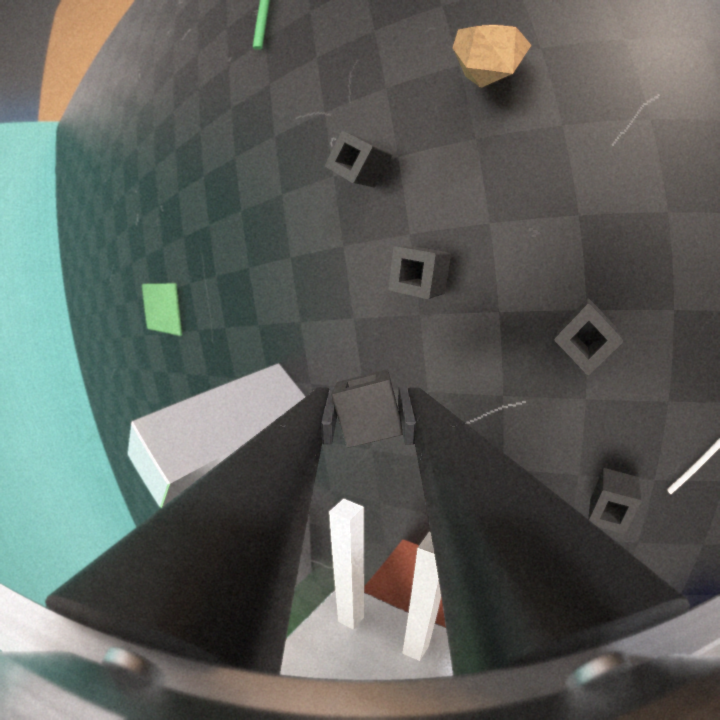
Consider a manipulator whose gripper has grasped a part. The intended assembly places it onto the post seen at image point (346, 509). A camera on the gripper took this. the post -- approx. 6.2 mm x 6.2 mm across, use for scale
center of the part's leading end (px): [375, 432]
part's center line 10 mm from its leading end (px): [365, 397]
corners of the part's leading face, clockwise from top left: [350, 429], [400, 417], [404, 435], [346, 448]
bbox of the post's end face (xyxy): [329, 498, 363, 520]
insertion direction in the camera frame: [0.01, 0.95, 0.31]
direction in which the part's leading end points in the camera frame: [0.26, 0.96, 0.14]
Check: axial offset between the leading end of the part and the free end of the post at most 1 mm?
no
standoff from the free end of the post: 14.4 mm
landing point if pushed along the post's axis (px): [374, 475]
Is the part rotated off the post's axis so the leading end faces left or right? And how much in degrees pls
15 degrees right
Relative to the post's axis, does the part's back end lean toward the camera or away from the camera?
away
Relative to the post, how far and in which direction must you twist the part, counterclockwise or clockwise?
Twist it 32° clockwise.
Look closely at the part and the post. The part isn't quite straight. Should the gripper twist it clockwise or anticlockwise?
clockwise
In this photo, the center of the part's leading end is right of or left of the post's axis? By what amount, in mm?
7.6 mm right
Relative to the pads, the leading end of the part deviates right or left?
right
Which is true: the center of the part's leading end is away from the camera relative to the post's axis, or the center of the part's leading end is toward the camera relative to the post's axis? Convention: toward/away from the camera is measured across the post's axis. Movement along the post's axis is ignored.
away
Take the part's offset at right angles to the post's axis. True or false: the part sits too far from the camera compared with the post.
True
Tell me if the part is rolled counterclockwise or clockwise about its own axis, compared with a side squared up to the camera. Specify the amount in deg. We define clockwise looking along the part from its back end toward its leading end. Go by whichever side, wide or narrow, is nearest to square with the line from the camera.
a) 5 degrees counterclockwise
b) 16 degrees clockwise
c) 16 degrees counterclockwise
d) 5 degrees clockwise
d
